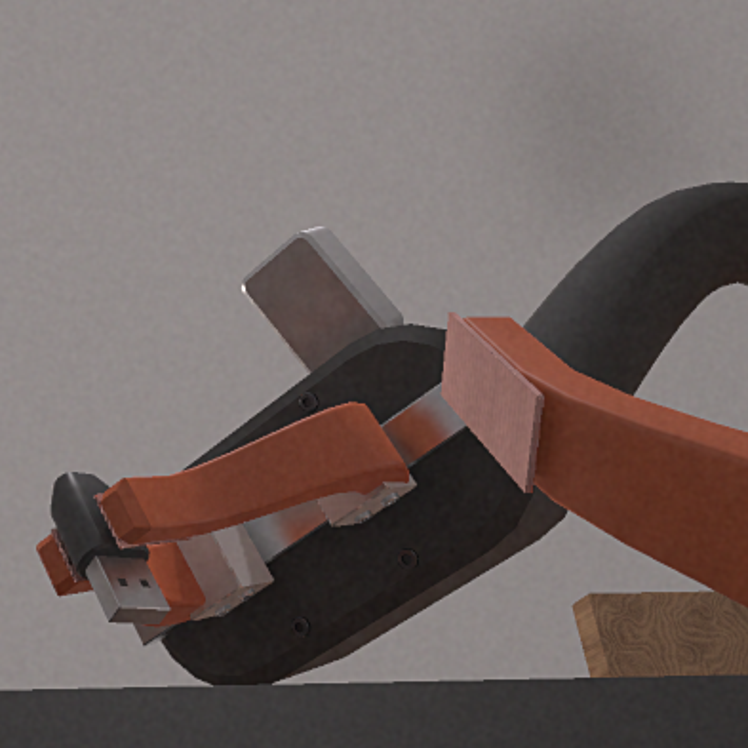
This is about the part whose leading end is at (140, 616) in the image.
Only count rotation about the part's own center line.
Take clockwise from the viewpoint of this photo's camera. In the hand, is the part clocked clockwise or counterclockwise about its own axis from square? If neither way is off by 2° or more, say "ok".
Counterclockwise

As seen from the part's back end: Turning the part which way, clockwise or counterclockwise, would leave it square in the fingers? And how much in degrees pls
10.6° counterclockwise

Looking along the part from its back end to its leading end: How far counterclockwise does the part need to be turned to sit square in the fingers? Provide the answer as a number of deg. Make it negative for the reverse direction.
+10.6
